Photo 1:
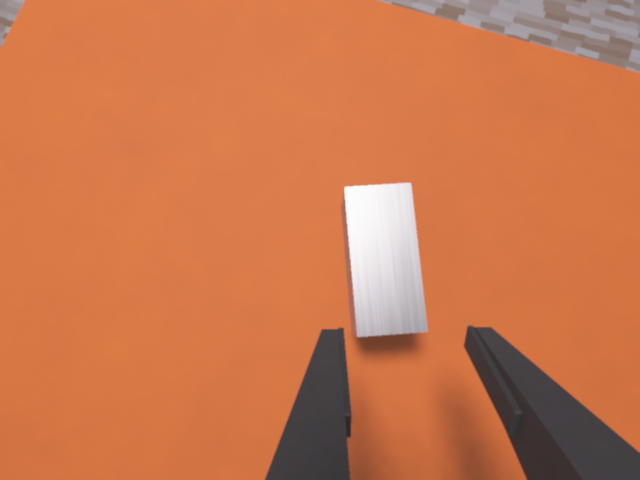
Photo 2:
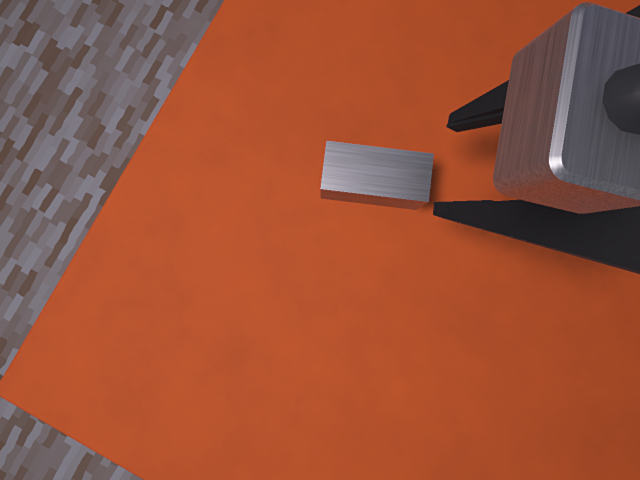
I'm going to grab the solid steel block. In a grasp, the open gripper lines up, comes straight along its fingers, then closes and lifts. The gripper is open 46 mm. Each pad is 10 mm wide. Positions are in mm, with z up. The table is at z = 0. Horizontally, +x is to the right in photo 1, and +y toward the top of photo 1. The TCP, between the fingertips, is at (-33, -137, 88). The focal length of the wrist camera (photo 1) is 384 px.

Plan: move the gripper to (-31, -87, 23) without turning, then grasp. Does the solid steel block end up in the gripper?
Yes.
